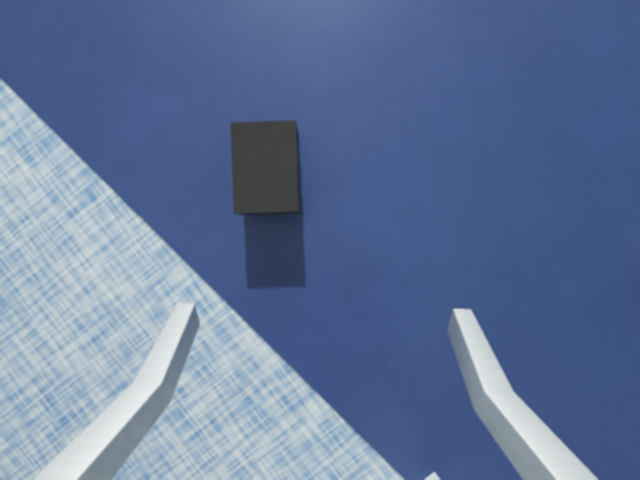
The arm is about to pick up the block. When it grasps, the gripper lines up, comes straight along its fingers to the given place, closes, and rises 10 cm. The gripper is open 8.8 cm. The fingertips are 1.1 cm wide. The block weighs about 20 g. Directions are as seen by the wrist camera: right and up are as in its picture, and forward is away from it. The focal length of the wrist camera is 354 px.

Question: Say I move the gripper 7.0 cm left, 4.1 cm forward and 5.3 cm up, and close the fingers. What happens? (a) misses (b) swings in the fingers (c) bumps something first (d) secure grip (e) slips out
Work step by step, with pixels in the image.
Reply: Open fingertips: (77, 182) and (265, 186)
Their height above the table: 1.1 cm
Way in: a finger hits the block at (262, 210).
Answer: c
